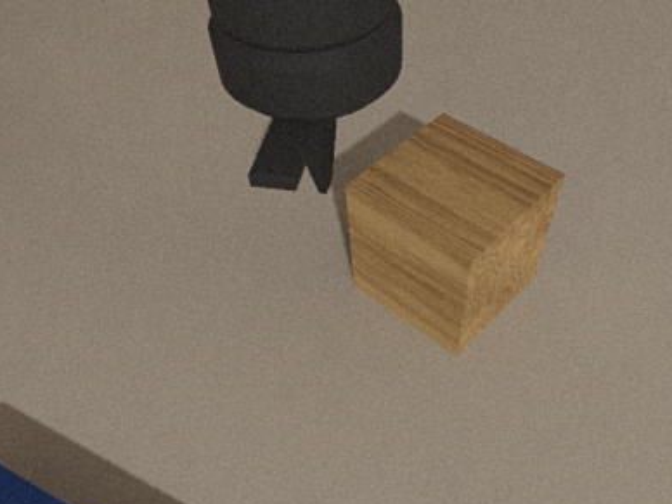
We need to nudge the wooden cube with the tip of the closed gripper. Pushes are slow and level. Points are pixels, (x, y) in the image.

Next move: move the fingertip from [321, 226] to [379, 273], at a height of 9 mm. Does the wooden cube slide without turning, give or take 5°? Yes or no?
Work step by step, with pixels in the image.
In the image, it goes mostly right.
The center of mass is at [449, 235]. Projected to the push's height, it's at [446, 266].
The push's line passes below the center of mass.
Pushing right, below the center of mass, turns it counterclockwise.
Answer: No
